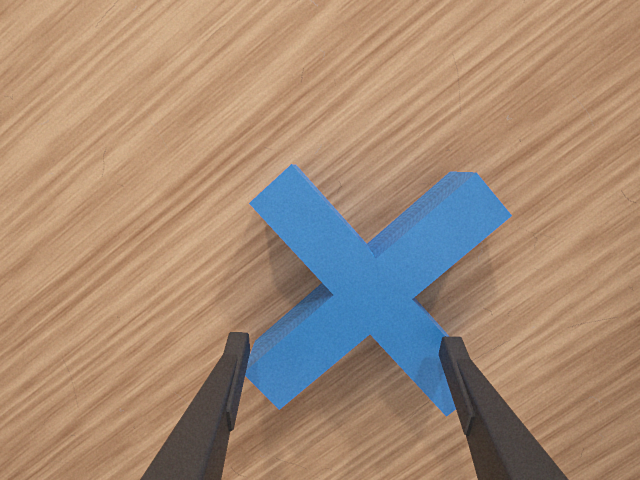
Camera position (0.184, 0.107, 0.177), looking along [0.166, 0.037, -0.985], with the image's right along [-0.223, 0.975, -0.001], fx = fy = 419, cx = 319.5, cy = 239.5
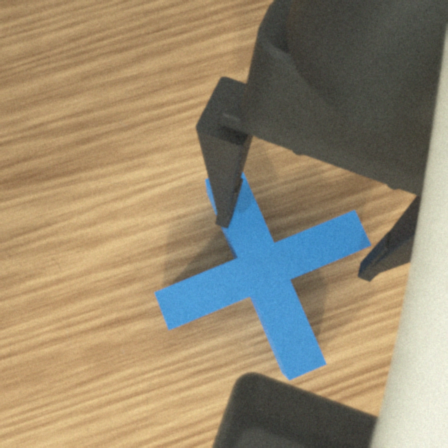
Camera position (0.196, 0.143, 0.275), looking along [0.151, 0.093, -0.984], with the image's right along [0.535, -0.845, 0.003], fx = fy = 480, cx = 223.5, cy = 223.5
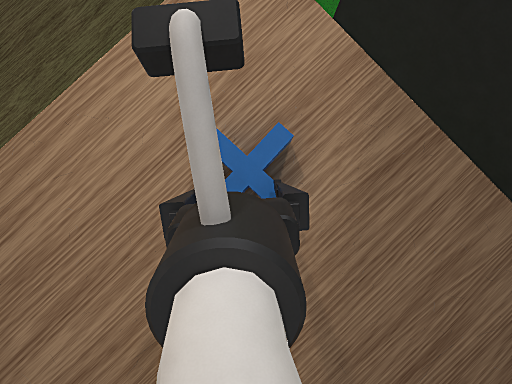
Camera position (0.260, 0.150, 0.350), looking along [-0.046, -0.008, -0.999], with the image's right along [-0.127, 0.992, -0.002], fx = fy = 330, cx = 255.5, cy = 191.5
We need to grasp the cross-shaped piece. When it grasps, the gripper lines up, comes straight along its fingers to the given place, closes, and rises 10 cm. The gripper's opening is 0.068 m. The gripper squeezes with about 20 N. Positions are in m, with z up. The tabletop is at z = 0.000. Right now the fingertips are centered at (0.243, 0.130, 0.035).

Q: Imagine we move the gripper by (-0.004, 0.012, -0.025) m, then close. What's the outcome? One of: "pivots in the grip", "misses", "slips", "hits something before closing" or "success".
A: hits something before closing

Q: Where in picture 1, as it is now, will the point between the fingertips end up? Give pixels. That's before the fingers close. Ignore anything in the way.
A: (371, 315)

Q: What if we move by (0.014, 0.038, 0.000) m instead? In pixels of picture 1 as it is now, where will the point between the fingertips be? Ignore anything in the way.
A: (437, 401)

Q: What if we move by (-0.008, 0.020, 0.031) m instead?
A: (424, 376)
